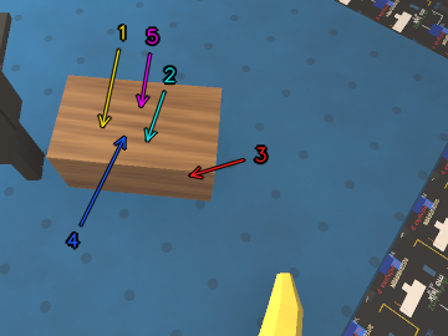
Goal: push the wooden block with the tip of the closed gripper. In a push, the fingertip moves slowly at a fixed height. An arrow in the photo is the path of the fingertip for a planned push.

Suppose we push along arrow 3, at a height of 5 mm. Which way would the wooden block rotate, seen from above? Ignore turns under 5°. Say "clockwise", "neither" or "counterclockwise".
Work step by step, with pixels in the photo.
The push goes from (243, 160) to (191, 175).
In the photo, it goes mostly left.
The center of mass is at (141, 140). Projected to the push's height, it's at (144, 153).
The push's line passes below the center of mass.
Pushing left, below the center of mass, turns it clockwise.
Answer: clockwise
